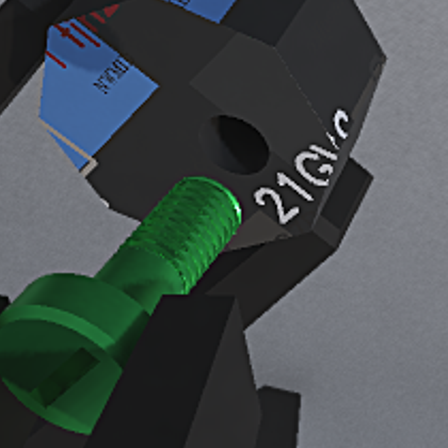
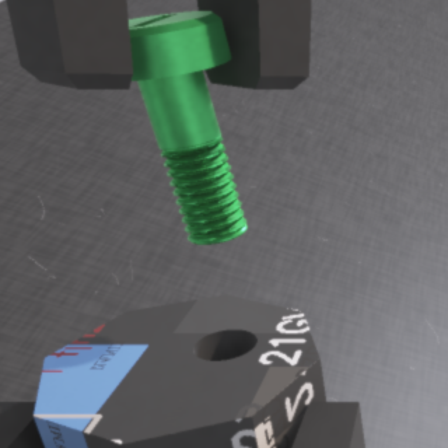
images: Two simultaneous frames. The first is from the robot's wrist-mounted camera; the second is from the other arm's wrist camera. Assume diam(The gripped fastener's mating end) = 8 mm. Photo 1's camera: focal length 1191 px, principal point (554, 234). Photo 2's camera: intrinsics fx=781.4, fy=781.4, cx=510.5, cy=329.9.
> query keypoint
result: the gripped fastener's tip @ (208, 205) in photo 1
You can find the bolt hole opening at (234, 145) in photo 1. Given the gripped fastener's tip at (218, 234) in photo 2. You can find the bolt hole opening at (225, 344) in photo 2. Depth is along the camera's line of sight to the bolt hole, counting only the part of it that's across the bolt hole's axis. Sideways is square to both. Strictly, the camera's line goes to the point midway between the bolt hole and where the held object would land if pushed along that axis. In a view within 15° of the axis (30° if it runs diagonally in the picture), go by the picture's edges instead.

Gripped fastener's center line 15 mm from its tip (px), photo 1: (135, 291)
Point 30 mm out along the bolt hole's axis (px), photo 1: (119, 325)
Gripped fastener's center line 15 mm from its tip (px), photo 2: (185, 124)
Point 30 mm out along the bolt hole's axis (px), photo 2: (180, 132)
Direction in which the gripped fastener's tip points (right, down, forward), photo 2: [0.10, 0.87, 0.48]
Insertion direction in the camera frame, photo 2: [0.00, 0.87, 0.50]
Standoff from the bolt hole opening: 14.6 mm
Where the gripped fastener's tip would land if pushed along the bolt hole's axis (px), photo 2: (237, 327)
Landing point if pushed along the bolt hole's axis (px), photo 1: (258, 125)
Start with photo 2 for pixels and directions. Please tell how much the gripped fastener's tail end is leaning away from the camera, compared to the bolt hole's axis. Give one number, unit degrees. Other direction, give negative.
+3
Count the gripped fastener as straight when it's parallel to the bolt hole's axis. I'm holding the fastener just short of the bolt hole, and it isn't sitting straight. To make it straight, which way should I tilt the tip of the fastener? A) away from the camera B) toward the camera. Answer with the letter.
A
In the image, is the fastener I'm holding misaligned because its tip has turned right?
Yes
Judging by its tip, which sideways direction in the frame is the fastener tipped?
Right
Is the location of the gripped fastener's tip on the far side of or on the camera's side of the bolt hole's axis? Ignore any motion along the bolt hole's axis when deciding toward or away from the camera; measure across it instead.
Far side
